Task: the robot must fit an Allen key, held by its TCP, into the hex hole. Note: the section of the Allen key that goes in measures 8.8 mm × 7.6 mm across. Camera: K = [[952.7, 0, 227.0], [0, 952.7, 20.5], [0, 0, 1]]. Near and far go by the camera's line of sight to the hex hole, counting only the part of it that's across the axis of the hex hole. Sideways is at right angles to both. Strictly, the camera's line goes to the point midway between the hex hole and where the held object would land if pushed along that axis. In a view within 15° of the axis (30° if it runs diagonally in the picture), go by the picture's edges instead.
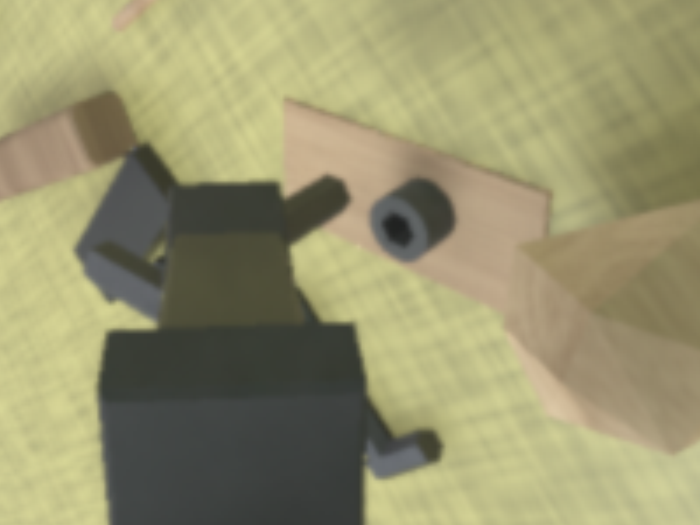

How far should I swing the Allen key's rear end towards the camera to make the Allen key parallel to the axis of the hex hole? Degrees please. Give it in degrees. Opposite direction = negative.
0

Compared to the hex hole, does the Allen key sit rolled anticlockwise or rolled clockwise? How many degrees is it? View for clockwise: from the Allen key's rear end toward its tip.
Hard to tell from this view: probably between 20° clockwise and 9° anticlockwise. I'd look again from closer, or from another side.

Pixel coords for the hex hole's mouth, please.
(397, 229)

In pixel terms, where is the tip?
(336, 192)

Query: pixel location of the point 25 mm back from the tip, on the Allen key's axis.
(256, 241)

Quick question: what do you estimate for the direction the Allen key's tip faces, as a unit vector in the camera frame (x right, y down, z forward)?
[0.69, -0.26, 0.67]

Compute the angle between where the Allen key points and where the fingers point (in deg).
45°

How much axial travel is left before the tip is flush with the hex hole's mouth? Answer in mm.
16.2 mm

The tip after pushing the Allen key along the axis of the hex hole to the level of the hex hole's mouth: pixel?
(382, 164)

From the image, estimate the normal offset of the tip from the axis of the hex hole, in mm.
15.2 mm
